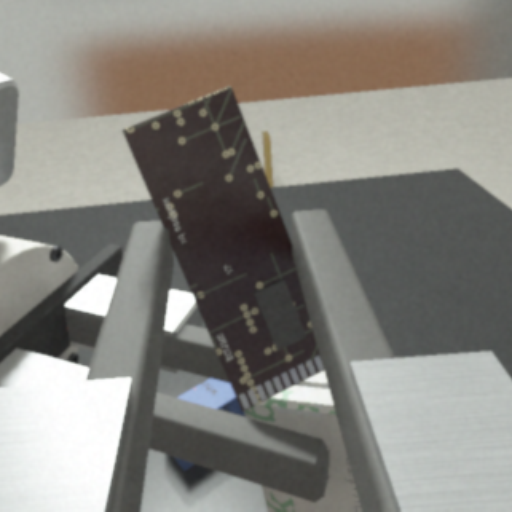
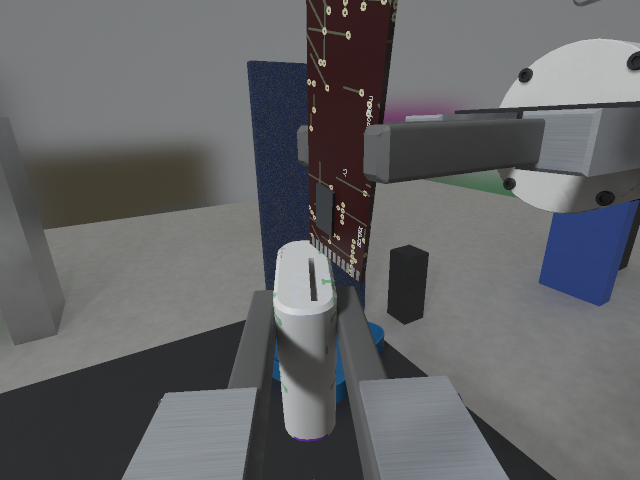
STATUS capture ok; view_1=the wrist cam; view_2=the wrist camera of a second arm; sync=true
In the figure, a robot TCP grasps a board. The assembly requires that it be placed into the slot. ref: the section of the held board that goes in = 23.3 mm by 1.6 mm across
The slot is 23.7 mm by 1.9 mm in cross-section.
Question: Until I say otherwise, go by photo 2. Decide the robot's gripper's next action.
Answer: Tilt the board's tail end 10.1° away from the camera, pivoting on its tip. Roll it 35.3° clockwise, as seen from its tail end. Shift the board 7 mm left and 1 mm towards the camera. Then guide it straight in.
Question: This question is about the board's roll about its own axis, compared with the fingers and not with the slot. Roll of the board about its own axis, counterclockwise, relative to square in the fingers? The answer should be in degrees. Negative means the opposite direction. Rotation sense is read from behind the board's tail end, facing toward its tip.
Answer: 10.4
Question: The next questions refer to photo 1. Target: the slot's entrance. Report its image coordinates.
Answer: [301, 383]
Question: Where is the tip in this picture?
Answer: [290, 386]
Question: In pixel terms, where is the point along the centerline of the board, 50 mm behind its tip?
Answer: [206, 180]
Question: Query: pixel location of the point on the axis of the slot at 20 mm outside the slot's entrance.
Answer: [286, 308]
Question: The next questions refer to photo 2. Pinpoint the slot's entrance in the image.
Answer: [312, 277]
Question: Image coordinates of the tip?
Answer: [335, 261]
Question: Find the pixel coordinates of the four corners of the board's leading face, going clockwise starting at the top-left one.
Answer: [309, 243], [313, 241], [364, 281], [360, 284]
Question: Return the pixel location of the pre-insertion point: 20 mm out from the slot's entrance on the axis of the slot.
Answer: [310, 217]
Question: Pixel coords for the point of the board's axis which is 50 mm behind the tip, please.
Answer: [343, 85]
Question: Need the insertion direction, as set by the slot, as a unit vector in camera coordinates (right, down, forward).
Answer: [0.01, 0.89, 0.46]
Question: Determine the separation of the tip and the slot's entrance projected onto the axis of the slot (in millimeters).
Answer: 5 mm
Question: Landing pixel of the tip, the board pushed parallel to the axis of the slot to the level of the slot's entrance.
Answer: [335, 275]
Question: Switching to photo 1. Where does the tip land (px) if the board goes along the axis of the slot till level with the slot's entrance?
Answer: [294, 405]
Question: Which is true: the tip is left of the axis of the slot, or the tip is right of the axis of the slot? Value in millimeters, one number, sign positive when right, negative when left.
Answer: -3
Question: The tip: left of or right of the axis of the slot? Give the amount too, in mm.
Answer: left, 3 mm
